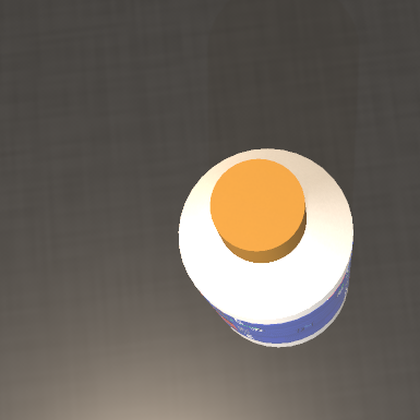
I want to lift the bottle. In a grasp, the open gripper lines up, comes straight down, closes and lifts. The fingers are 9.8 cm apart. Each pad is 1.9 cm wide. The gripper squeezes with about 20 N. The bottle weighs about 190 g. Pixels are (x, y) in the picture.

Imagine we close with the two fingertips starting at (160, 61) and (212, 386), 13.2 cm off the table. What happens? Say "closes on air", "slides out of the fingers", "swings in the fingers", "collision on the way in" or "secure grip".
closes on air
